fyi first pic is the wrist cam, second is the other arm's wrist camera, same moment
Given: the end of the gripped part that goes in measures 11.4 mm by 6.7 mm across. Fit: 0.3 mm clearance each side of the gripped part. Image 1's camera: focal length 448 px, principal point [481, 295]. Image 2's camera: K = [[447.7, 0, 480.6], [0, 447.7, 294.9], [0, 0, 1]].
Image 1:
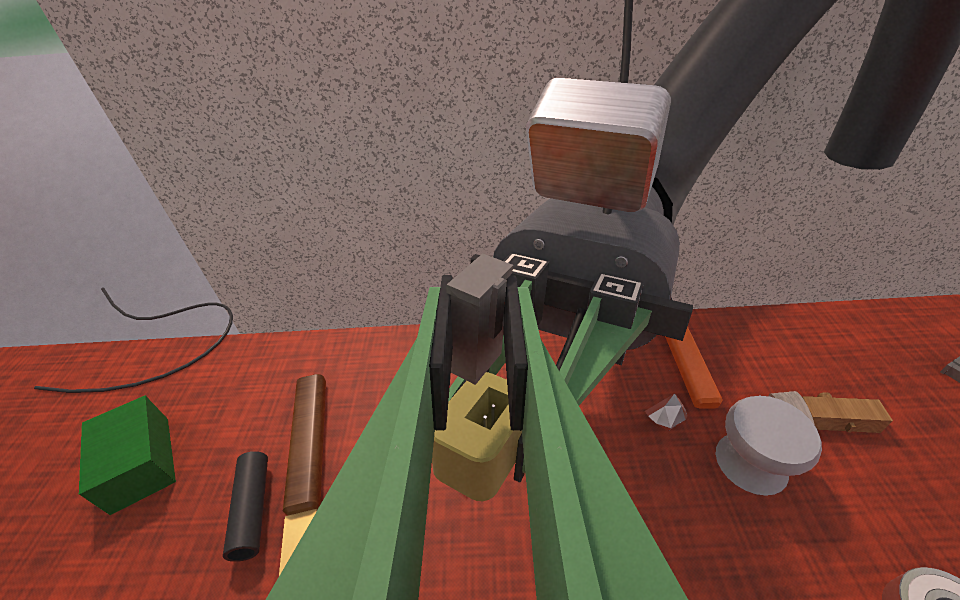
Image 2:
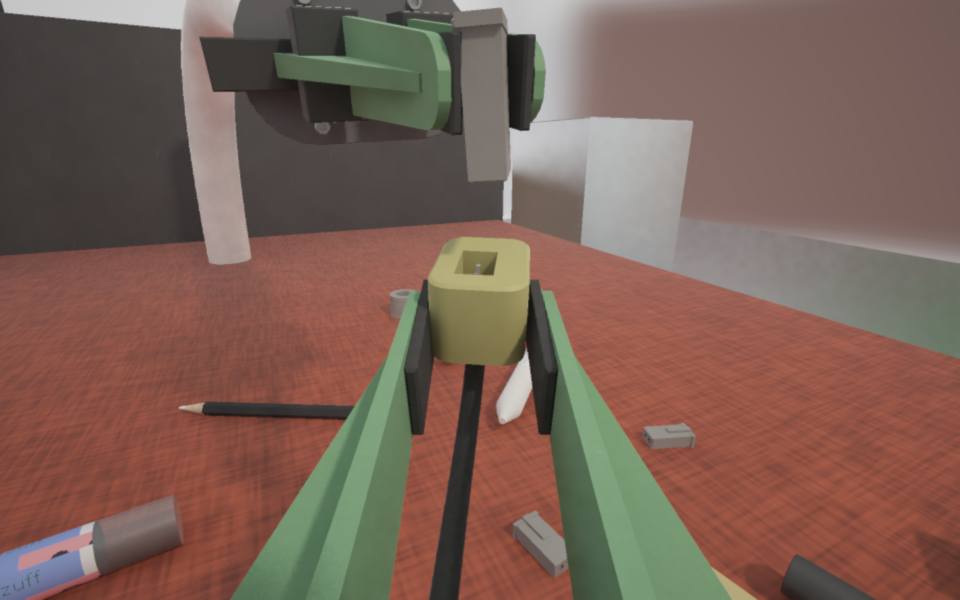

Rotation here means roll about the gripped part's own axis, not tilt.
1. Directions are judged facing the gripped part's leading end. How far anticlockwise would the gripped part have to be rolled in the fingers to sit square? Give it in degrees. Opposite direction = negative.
-31.6
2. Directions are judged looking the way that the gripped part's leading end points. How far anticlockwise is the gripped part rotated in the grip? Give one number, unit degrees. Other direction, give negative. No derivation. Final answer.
-31.6
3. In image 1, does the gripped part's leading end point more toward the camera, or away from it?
Away
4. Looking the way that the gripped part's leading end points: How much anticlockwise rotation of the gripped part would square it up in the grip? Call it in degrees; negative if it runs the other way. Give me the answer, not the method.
31.6
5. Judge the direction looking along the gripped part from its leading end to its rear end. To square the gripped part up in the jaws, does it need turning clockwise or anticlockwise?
Clockwise
